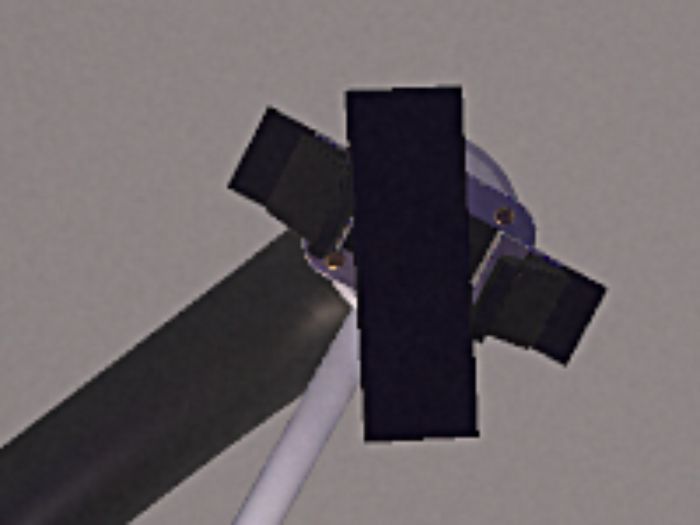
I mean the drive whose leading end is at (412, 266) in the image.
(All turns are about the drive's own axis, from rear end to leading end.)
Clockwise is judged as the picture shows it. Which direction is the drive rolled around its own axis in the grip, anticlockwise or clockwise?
anticlockwise
